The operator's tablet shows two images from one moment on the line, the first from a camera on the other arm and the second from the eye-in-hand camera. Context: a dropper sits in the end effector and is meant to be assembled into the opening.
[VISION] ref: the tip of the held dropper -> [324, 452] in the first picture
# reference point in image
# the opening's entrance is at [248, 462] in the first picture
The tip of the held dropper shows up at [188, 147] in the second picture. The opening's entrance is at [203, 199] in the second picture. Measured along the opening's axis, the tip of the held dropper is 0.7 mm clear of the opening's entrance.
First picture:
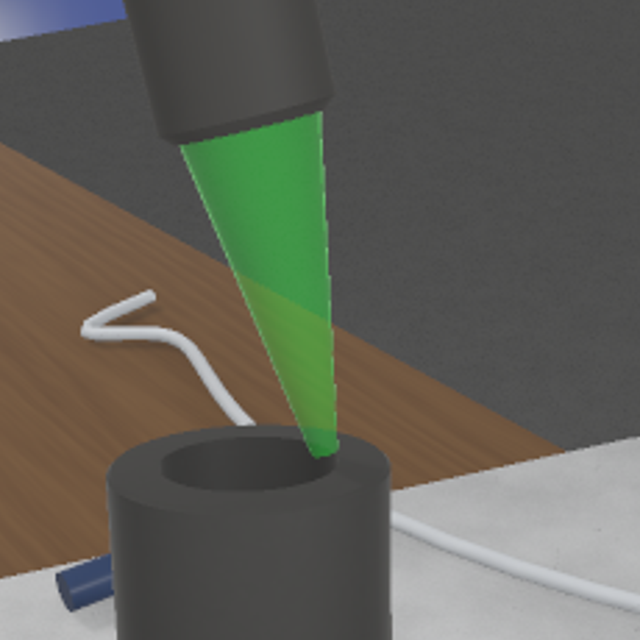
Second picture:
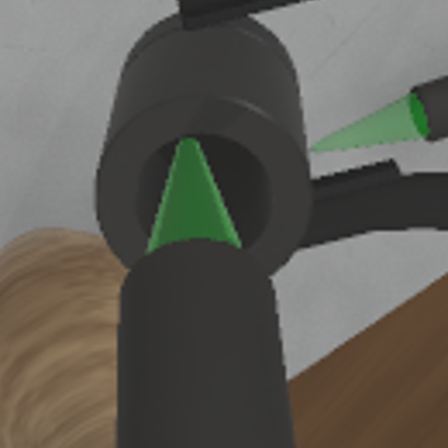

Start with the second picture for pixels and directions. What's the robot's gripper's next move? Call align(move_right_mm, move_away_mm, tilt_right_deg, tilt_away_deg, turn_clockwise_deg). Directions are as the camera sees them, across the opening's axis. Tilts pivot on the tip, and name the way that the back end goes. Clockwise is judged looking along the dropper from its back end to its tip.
align(2.0, 6.3, -4, -11, 0)
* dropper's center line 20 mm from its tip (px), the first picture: [272, 227]
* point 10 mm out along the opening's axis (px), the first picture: [244, 349]
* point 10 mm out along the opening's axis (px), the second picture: [201, 233]
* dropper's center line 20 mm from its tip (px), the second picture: [194, 248]
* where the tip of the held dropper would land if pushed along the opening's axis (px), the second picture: [188, 145]
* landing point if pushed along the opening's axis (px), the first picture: [324, 459]

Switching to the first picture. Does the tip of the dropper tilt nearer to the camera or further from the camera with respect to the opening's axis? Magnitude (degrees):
0.8° further
